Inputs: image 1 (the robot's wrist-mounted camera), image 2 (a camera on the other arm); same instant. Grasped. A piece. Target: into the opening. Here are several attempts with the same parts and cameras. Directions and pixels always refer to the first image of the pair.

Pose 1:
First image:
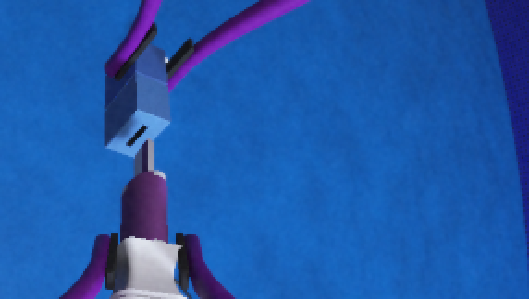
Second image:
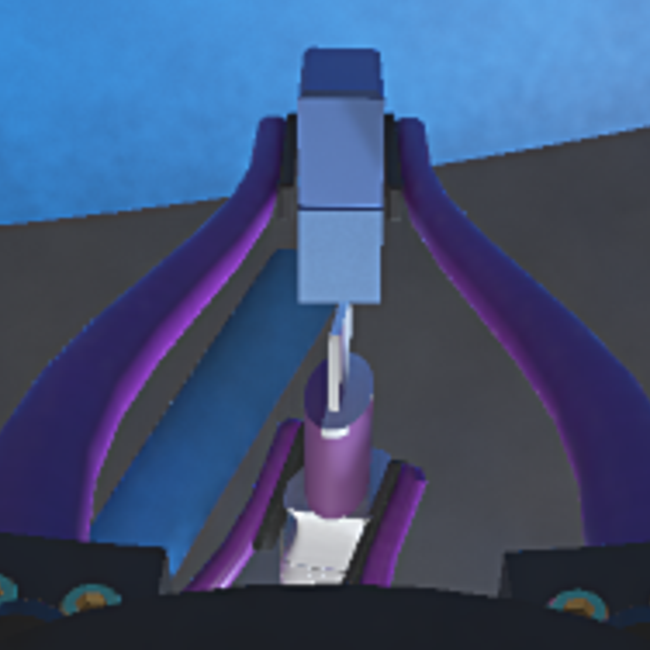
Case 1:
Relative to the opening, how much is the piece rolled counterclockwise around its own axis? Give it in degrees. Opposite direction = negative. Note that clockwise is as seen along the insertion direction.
+8.5
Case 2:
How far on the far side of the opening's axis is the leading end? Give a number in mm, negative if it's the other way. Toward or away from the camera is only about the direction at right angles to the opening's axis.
-3
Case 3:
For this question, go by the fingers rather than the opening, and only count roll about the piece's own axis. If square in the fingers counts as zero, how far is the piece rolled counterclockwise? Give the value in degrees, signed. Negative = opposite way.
-22.8
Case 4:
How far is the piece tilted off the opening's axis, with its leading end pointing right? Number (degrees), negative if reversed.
+1.7
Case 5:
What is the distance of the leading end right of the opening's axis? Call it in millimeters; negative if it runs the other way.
+2
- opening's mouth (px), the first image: (136, 135)

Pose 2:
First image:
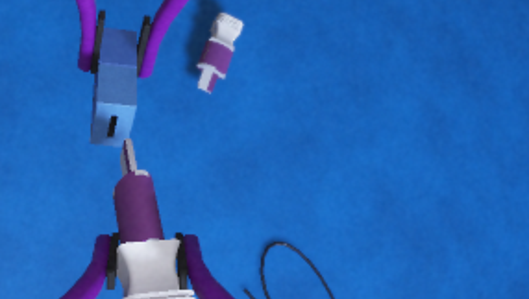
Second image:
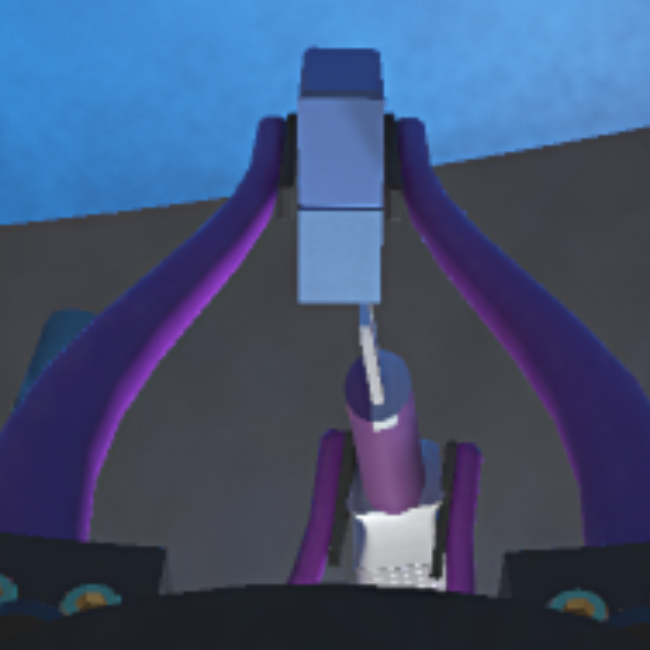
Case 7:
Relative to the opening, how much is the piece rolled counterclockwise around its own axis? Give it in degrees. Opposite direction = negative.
-0.7
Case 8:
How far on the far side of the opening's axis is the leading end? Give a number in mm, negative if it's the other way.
0
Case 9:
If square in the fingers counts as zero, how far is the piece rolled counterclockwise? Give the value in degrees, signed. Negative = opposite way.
-11.0
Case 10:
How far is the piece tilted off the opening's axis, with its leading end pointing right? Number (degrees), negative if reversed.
-9.5
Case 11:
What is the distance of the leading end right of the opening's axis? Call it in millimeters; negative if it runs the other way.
+4
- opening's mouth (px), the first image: (112, 126)

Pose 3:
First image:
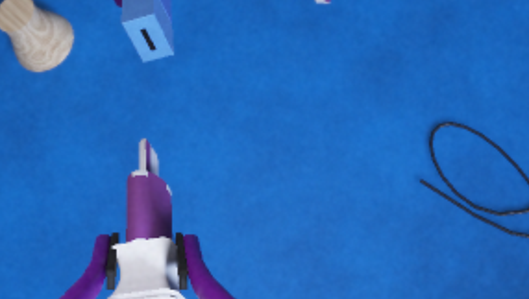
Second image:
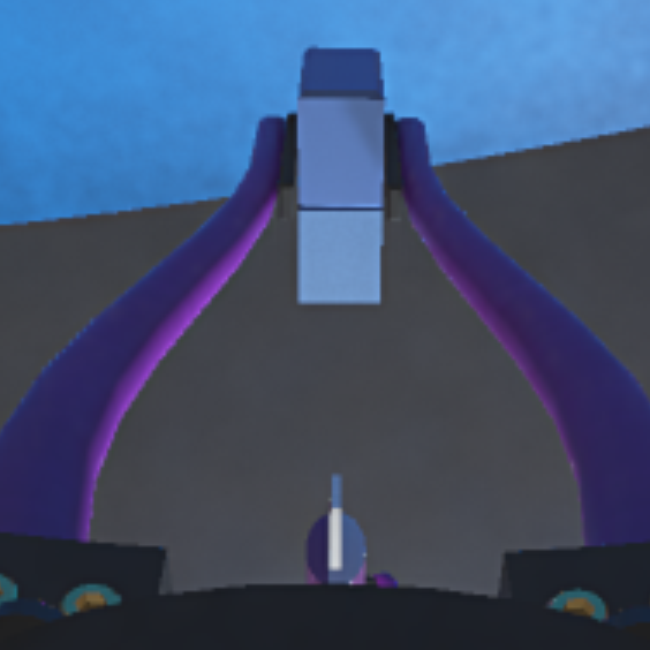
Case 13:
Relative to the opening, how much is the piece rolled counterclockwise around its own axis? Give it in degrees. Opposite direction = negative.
0.0
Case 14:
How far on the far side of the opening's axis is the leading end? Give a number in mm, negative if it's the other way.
0
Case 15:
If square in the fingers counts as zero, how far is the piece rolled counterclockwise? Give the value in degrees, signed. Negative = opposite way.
+20.3
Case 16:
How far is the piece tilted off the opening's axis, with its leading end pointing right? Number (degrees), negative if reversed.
-0.2
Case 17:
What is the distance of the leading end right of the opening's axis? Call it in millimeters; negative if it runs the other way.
0
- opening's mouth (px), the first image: (148, 39)
